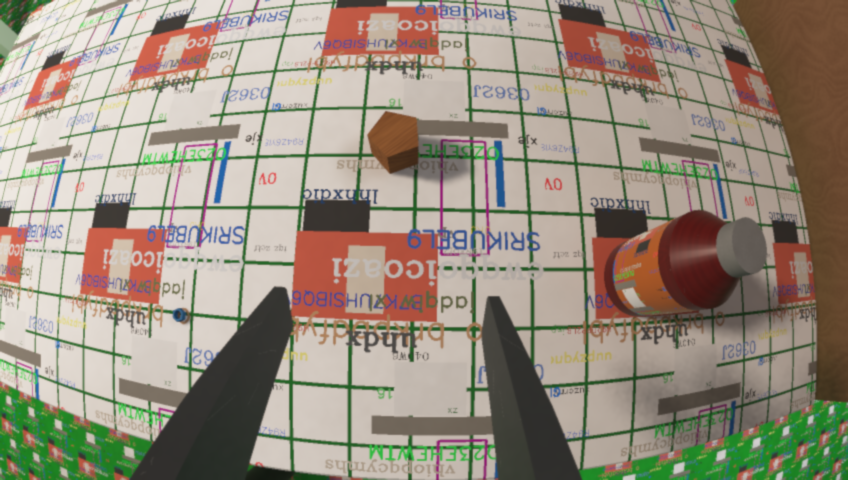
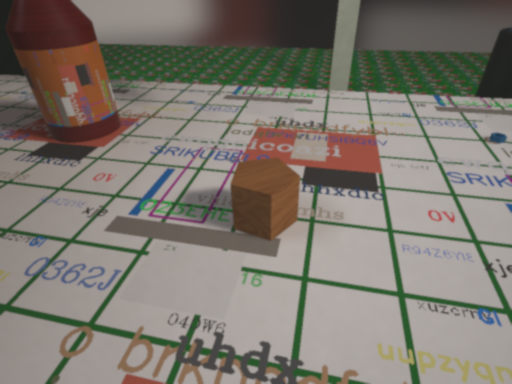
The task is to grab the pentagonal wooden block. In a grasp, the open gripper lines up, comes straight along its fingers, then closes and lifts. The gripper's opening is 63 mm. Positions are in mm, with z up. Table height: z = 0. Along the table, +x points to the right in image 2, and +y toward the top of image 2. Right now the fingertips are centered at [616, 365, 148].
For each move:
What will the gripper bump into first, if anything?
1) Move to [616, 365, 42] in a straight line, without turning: Nothing
